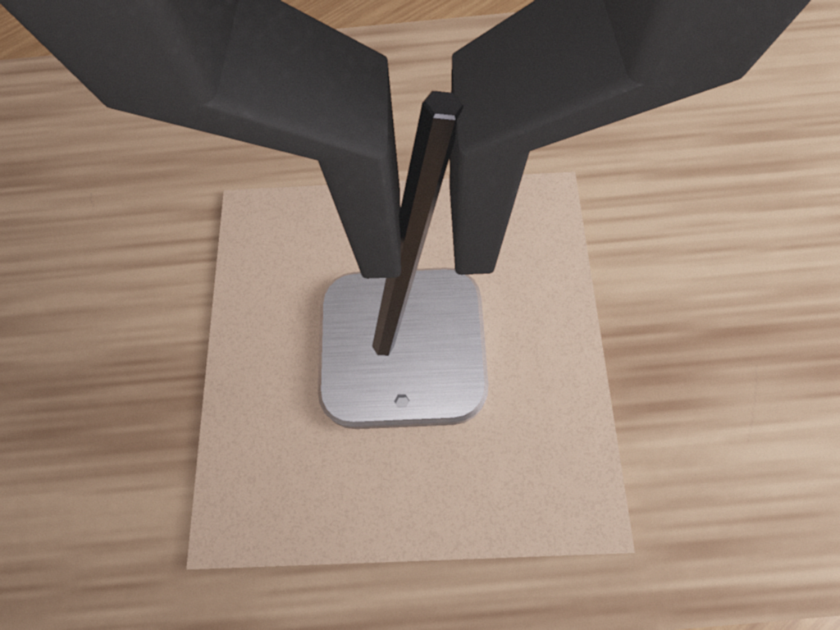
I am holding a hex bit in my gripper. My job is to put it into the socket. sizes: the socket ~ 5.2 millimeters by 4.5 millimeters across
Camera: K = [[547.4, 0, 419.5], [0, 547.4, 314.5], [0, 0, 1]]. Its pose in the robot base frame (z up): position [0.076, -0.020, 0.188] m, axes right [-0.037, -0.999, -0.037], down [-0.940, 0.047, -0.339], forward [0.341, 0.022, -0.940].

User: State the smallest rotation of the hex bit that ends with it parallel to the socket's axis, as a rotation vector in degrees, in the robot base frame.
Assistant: [-12, -7, 0]
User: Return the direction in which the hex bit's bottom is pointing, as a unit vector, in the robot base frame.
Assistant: [-0.12, 0.20, -0.97]
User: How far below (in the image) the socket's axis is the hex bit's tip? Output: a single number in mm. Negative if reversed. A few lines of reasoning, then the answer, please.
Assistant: Bottom at (382, 347), socket at (401, 401)
Gap along the axis ≈ 61.4 mm
Pushed straight in, it lands at (401, 400)
Its miss has a component of 0.2 px toward the top of the picture
Scale that way ≈ 3.05 px/mm
Offset = 0.2 / 3.05 = 0.1 mm
Answer: -0.1
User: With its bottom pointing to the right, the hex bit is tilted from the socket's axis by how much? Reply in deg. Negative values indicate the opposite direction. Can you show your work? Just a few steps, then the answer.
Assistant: Bottom at (382, 347)
50 mm back along its center line: (418, 203)
If it were straight, that would be at (345, 242)
The difference has a component of 71.2 px to the right
At about 7.25 px/mm, that's 71.2 / 7.25 = 9.8 mm
Its upper end leans asin(9.8 / 50) = 11° that way, so its bottom points to the left
Answer: -11
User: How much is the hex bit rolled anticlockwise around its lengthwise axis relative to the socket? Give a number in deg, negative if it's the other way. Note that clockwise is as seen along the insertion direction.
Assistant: 0
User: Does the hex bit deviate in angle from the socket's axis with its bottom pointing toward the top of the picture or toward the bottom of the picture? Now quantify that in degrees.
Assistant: down, 8°
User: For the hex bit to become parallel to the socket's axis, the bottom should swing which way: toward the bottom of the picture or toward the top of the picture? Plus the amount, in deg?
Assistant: up, 8°
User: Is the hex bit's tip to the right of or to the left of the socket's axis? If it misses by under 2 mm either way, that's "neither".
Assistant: neither
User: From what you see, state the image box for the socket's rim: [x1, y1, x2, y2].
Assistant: [394, 394, 409, 408]
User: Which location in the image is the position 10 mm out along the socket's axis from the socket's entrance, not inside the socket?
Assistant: (399, 394)
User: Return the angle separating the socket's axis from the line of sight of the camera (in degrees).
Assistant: 12°
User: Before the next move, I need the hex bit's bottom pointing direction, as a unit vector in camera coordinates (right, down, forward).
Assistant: [-0.16, 0.45, 0.88]
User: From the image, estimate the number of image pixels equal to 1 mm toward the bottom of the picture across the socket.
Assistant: 3.0
